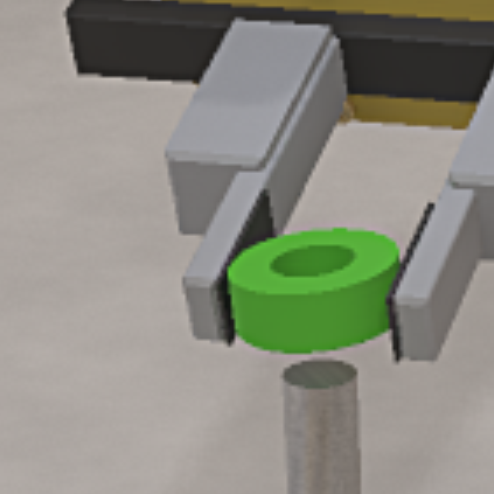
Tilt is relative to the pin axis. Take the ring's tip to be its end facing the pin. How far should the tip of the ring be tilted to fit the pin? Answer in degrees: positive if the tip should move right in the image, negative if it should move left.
-5°
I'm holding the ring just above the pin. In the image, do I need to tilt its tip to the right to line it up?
No
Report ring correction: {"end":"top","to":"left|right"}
{"end":"top","to":"right"}
